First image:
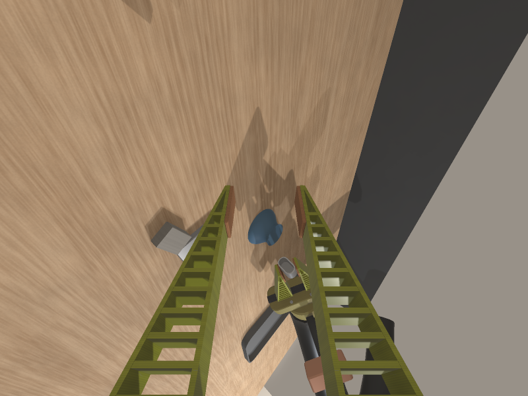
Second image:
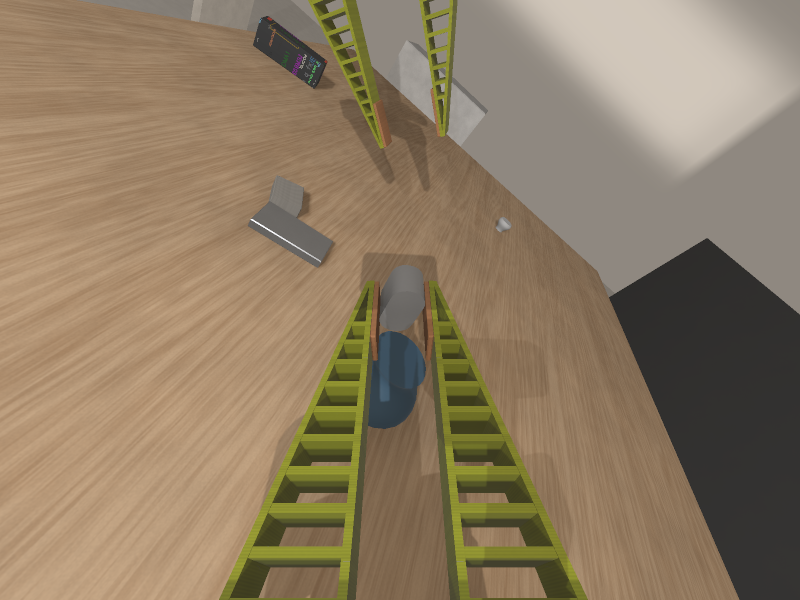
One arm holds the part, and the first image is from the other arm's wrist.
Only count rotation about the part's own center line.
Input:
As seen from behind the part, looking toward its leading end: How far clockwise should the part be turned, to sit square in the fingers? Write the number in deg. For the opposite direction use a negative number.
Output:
-23.5

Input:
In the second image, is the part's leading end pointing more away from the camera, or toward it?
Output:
Away
